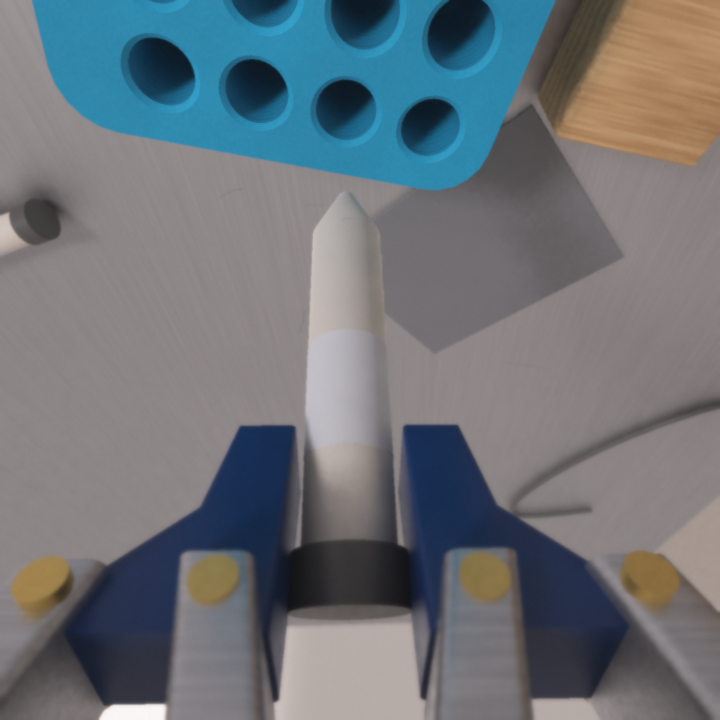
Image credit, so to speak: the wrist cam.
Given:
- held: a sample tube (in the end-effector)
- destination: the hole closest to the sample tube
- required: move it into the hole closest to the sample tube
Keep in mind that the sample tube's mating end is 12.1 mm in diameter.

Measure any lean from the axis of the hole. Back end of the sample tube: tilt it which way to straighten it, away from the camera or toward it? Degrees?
Toward the camera, 6°
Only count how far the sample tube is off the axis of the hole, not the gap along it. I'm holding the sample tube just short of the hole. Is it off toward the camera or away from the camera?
It's off away from the camera.
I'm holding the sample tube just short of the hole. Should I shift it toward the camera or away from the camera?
I should shift it toward the camera.
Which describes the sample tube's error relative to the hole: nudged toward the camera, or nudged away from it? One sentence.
It's nudged away from the camera.
